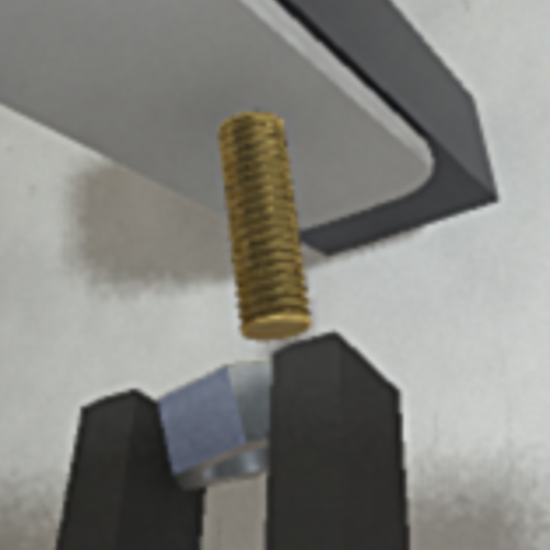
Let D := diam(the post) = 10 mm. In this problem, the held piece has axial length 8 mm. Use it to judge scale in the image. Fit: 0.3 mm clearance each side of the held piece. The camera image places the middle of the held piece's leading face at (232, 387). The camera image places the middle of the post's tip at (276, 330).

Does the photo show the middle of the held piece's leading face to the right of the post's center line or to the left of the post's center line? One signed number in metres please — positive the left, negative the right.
0.0062
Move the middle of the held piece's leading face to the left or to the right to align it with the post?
Right
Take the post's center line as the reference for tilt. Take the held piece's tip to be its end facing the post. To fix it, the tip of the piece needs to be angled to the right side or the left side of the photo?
It needs to be angled to the right side.
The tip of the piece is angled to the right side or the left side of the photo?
It is angled to the left side.
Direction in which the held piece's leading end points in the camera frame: [-0.28, -0.84, 0.47]
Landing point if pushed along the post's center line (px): (223, 305)
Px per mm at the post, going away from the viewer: 2.1
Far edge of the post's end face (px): (277, 340)
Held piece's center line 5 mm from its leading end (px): (242, 430)
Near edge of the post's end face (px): (276, 320)
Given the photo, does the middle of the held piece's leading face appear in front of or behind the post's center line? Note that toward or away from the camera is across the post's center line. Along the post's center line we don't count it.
In front
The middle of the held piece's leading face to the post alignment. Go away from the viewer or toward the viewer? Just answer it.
Away
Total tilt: 8.7 deg
